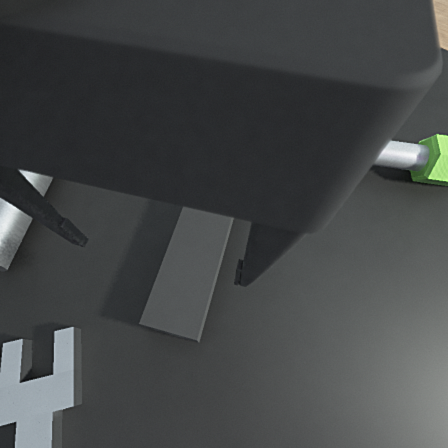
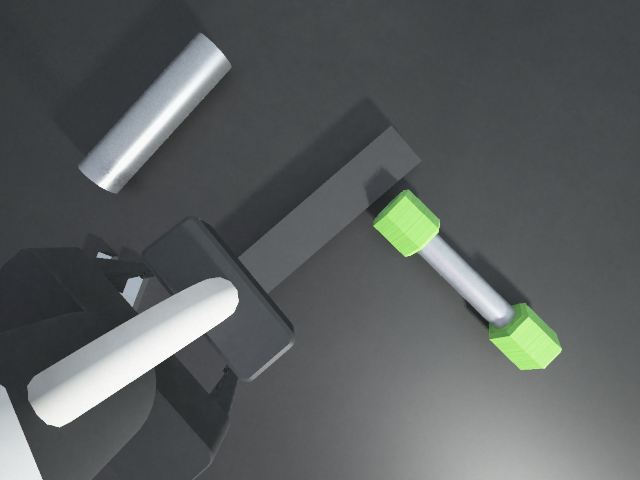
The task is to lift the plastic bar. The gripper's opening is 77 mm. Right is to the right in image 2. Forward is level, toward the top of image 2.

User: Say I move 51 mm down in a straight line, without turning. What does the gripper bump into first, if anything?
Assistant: Nothing
